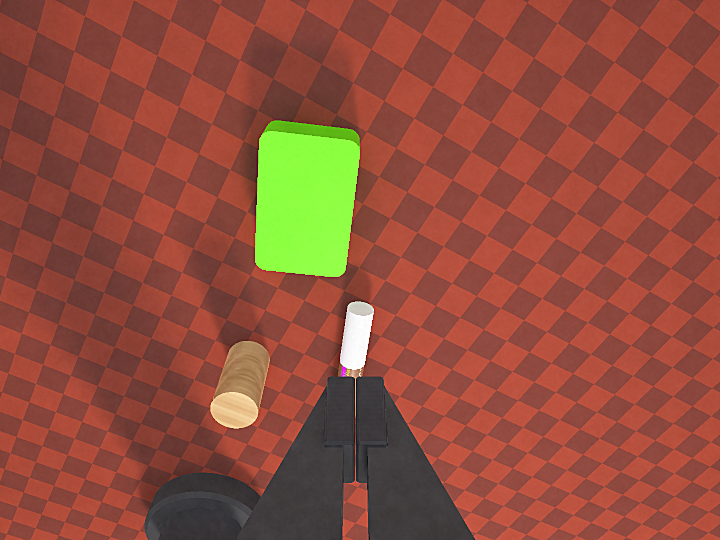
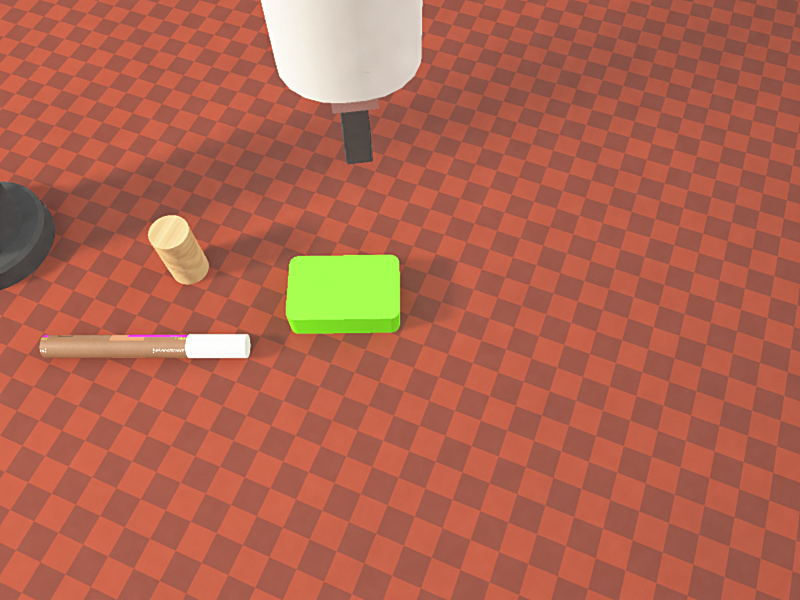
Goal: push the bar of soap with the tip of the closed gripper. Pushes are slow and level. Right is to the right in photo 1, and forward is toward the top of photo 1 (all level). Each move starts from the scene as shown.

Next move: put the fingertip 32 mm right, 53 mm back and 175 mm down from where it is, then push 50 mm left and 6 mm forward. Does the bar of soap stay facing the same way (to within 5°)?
No.

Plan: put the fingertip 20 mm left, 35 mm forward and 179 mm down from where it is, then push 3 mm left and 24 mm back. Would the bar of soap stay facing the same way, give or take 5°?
Yes.

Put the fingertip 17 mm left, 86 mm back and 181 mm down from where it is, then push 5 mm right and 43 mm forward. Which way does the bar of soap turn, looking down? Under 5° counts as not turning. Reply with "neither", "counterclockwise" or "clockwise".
counterclockwise

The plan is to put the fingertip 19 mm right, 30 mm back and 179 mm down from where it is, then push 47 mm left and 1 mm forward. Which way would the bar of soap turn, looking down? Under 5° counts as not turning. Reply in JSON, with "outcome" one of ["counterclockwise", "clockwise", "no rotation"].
{"outcome": "clockwise"}

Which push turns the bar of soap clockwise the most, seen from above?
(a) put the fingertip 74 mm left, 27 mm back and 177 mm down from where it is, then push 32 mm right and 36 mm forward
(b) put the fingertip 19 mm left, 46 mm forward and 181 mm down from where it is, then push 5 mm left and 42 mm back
(a)

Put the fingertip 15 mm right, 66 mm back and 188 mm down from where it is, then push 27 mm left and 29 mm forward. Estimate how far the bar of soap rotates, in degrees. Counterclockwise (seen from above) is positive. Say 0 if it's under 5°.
-16
